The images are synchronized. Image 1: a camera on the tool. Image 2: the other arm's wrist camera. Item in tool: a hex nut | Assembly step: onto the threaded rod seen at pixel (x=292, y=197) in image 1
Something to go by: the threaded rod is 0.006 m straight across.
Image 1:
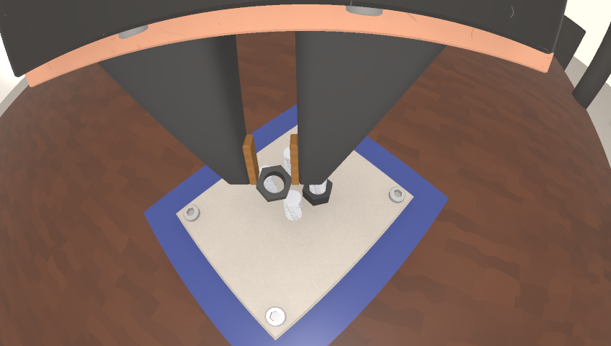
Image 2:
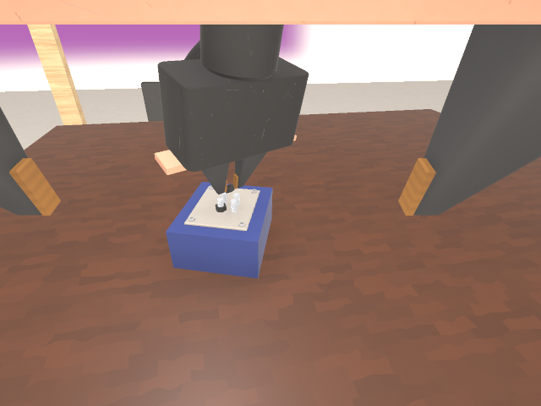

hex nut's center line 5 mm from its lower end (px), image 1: (274, 182)

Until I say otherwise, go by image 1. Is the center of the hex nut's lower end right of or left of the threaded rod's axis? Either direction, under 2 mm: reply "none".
left
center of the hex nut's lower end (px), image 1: (273, 185)
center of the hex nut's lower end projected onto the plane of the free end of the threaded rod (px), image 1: (274, 188)
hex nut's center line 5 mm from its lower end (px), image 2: (228, 186)
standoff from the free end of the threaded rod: 1.9 mm

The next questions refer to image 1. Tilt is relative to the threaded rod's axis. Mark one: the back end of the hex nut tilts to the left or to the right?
right

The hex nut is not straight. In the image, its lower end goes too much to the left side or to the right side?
left

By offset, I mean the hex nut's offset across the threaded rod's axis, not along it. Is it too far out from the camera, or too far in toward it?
Too far out from the camera, 4.1 mm.
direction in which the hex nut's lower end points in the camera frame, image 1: [-0.17, 0.26, 0.95]

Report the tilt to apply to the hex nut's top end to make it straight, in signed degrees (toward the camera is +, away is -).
-20°
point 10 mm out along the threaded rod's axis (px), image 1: (290, 180)
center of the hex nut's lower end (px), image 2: (230, 190)
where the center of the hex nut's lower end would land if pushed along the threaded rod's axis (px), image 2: (230, 192)
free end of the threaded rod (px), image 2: (223, 193)
